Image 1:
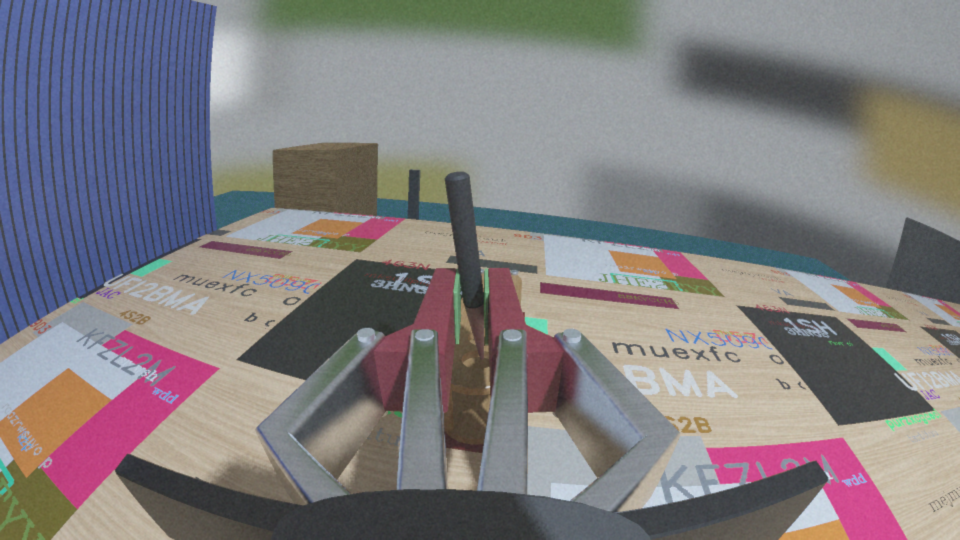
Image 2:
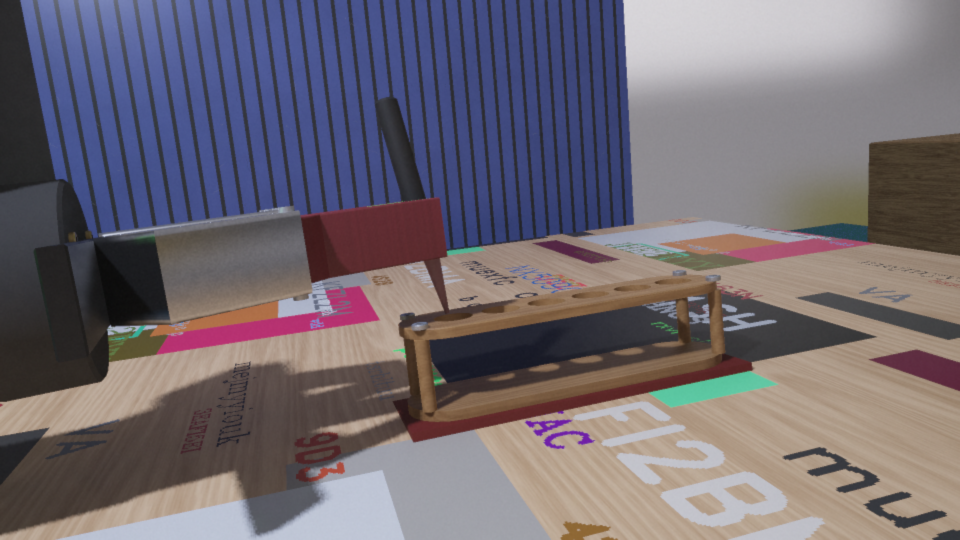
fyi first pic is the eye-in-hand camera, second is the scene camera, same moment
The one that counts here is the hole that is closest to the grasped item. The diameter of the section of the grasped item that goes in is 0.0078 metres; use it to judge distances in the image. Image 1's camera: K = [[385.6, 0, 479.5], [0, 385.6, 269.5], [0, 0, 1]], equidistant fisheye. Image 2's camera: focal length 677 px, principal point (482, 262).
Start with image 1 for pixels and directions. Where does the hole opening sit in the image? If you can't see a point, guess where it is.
(478, 359)

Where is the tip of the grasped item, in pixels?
(481, 358)

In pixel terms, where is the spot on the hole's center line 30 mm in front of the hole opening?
(478, 295)

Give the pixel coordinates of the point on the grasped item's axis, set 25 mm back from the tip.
(475, 310)

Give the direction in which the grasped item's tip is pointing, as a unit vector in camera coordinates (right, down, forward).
[0.11, 0.87, 0.48]

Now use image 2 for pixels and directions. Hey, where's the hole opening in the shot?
(453, 317)

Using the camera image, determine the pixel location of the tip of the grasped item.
(447, 313)

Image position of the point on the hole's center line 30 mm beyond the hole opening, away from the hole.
(443, 233)

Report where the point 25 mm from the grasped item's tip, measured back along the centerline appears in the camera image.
(427, 245)

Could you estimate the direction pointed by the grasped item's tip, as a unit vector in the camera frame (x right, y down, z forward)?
[0.28, 0.96, 0.06]

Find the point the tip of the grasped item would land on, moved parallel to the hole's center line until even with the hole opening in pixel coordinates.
(448, 318)

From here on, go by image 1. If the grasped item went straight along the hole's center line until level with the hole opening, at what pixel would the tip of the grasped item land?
(481, 362)

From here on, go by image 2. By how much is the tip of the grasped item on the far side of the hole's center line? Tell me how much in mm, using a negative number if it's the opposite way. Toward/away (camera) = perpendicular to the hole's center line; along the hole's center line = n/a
-2.3

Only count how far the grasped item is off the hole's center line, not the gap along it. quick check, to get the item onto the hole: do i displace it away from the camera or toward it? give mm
away from the camera, 2.3 mm

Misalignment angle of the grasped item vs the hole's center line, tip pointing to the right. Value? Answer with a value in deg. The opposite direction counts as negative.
9.6

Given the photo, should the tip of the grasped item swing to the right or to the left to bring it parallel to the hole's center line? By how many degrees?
9.6° left

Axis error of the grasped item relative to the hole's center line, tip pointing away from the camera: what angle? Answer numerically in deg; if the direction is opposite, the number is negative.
-3.0

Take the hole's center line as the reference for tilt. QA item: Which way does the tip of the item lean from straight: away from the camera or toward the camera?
The tip leans 3.0° toward the camera.
